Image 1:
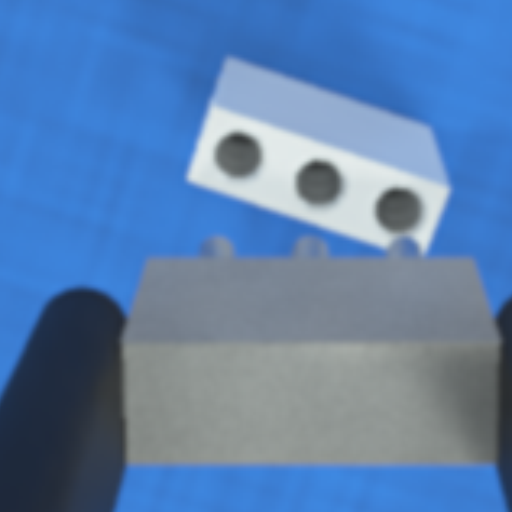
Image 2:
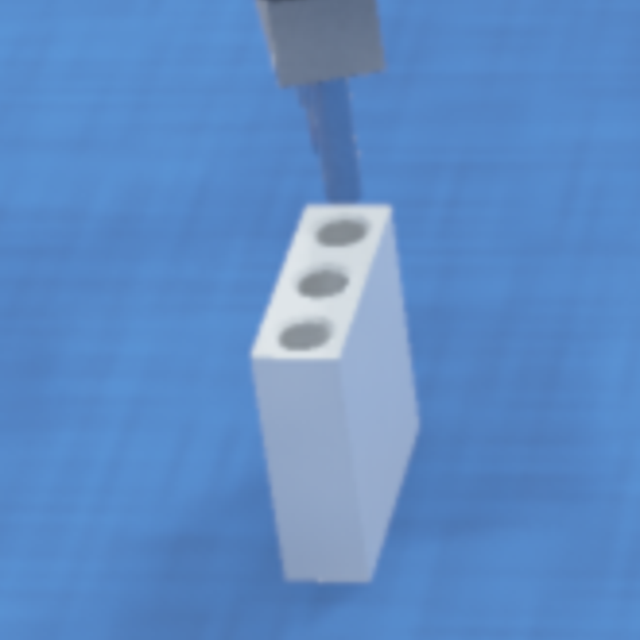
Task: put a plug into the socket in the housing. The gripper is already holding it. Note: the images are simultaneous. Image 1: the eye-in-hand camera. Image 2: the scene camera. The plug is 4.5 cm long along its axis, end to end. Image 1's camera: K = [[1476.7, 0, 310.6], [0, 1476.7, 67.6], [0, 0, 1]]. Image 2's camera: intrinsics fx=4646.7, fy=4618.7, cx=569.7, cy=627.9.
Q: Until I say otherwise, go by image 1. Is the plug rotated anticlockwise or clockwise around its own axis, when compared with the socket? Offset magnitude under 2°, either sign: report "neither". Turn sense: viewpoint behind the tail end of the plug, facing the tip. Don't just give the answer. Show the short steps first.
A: Across its tip, its midline runs from (199, 253) to (420, 253)
Matched to the socket, that would run from (205, 217) to (413, 288)
So it's rolled about 20° anticlockwise
Answer: anticlockwise

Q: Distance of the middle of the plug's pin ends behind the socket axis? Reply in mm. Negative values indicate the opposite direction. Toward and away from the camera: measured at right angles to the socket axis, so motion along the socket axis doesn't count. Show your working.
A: Image 1: tip at (310, 253), socket at (318, 184)
Image 2: tip at (330, 147), socket at (322, 280)
Let g be the gap along the axis, d the offset away from image 1's camera, and s the offset to the right in image 1
s ≈ -1.2 mm
In image 1 it looks 8.8 mm out along the axis: 0.28 g + 0.96 d + 0.01 s = 8.8
In image 2 it looks 16.4 mm out along the axis: 0.84 g + 0.04 d + 0.54 s = 16.4
Solving: g = 20.1 mm, d = 3.3 mm
Answer: 3.3

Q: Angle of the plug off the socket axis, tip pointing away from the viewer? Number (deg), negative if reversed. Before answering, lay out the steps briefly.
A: If it were straight, the plug would be seen about 19° from end-on
It's seen about 19° from end-on
Its tail end leans 19 - 19 = 0°
Answer: 0

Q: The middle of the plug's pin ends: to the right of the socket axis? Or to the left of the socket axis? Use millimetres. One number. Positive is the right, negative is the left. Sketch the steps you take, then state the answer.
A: Tip at (310, 253), socket at (318, 184)
Gap along the axis ≈ 20.1 mm
Pushed straight in, it lands at (310, 206)
Its miss has a component of 8.4 px to the left
Scale that way ≈ 7.09 px/mm
Offset = 8.4 / 7.09 = 1.2 mm
Answer: -1.2
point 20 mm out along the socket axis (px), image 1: (319, 228)
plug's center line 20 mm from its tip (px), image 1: (310, 310)
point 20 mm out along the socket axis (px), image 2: (303, 148)
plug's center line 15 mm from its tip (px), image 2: (316, 44)
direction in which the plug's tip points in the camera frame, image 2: [0.09, 0.79, 0.61]
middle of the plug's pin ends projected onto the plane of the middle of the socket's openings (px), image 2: (348, 280)
